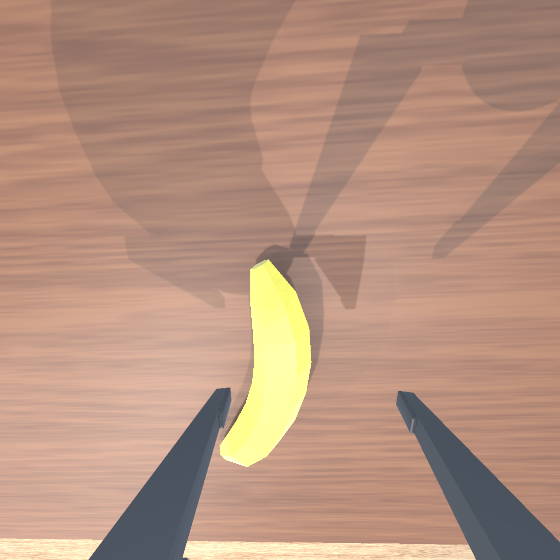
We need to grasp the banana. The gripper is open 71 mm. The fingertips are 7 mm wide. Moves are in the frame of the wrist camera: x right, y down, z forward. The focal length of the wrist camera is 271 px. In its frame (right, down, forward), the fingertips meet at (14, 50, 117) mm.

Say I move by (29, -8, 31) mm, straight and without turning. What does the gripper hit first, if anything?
The banana

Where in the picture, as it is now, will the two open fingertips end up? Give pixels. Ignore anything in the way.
(293, 355) and (425, 357)

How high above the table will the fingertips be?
23 mm
